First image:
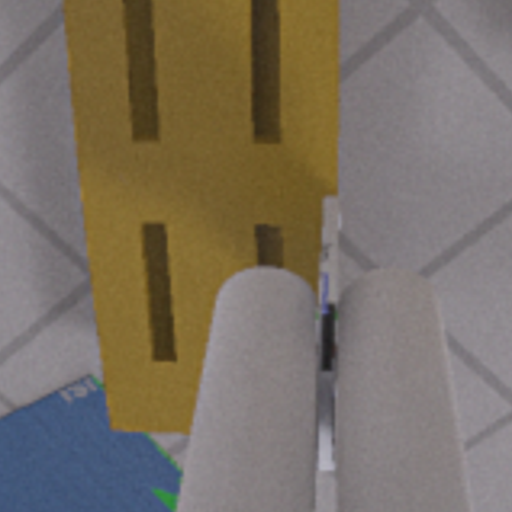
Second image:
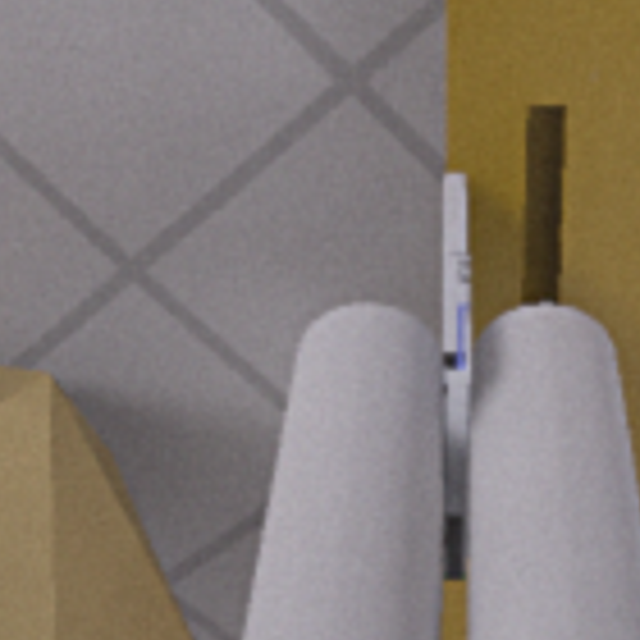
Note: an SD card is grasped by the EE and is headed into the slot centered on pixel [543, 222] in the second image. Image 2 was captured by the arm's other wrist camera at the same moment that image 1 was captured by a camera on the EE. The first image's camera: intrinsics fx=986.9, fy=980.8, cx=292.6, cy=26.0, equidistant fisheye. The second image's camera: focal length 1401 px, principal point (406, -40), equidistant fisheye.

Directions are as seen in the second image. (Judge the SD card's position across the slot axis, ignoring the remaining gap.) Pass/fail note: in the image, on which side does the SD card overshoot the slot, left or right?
Left

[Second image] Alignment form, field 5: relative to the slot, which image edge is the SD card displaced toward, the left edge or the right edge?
Left edge

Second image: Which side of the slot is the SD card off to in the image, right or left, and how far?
Left, 9.4 mm

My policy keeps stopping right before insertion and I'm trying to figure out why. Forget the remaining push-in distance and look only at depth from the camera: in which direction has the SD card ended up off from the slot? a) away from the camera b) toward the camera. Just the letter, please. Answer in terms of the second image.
a

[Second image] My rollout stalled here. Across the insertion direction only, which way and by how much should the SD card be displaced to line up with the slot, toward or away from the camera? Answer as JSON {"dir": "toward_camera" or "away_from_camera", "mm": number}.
{"dir": "toward_camera", "mm": 5.3}

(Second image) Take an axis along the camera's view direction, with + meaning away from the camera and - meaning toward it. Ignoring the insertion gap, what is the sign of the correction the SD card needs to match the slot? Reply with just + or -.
-

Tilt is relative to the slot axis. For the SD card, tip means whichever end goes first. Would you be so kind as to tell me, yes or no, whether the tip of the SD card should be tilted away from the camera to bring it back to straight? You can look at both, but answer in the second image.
Yes

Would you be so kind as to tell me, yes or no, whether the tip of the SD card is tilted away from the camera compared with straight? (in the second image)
No
